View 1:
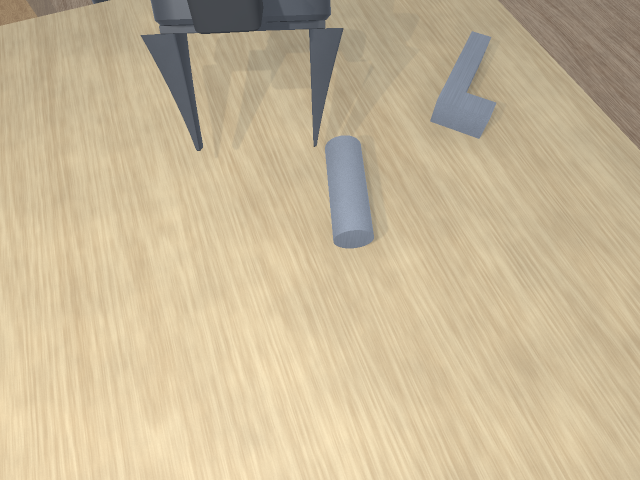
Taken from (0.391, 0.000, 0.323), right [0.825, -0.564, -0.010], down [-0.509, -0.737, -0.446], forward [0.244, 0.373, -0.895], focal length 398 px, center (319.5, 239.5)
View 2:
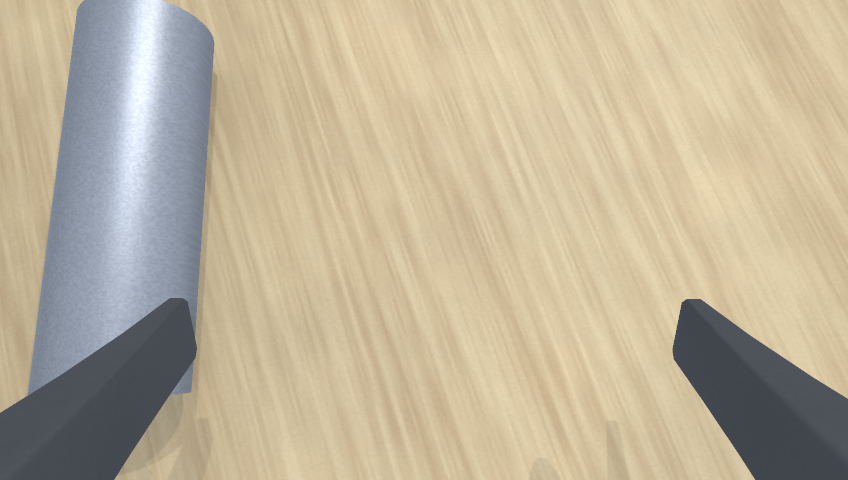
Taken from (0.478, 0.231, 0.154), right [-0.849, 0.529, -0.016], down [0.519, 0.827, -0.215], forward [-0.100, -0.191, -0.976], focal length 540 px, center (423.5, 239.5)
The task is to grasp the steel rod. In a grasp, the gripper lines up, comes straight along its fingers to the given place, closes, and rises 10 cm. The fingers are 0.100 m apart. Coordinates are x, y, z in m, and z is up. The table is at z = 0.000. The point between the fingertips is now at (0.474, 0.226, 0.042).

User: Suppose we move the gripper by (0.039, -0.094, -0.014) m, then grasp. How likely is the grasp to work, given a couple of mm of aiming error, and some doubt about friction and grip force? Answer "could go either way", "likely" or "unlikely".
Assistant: could go either way

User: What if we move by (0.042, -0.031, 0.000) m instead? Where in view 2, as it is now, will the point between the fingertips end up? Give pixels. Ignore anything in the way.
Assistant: (186, 306)
